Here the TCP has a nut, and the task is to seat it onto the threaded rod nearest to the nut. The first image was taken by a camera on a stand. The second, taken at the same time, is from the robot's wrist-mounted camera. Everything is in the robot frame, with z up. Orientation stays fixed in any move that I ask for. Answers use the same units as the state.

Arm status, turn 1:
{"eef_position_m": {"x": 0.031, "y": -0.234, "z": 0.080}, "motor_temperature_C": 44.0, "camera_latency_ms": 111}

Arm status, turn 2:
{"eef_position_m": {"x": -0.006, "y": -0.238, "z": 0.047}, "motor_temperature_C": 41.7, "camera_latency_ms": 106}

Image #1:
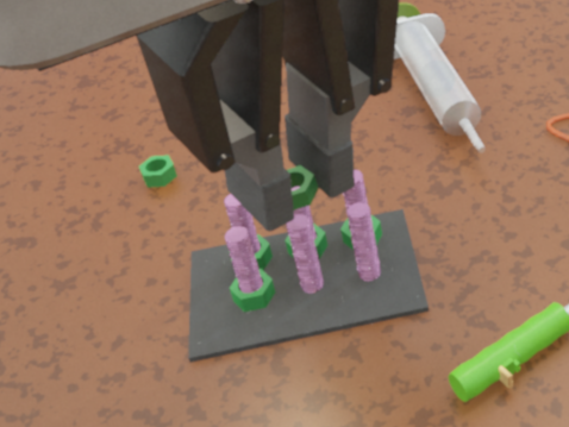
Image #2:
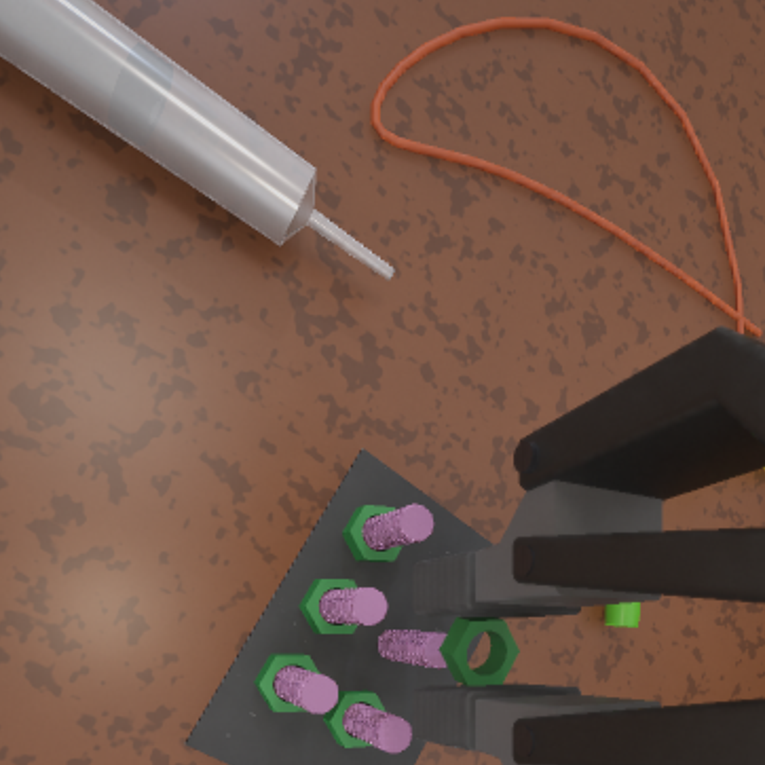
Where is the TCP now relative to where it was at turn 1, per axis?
{"x": -0.037, "y": -0.004, "z": -0.033}
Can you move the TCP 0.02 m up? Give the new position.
{"x": -0.006, "y": -0.238, "z": 0.067}
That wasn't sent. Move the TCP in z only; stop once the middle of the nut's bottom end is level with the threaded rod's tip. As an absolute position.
{"x": -0.006, "y": -0.238, "z": 0.035}
